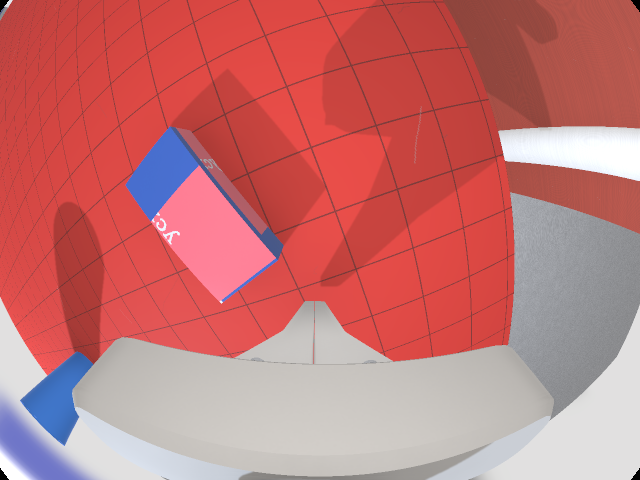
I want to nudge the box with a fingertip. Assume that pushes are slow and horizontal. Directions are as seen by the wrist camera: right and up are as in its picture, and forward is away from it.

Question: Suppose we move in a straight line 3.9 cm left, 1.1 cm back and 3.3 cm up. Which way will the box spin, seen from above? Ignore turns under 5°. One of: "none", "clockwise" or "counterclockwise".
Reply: none
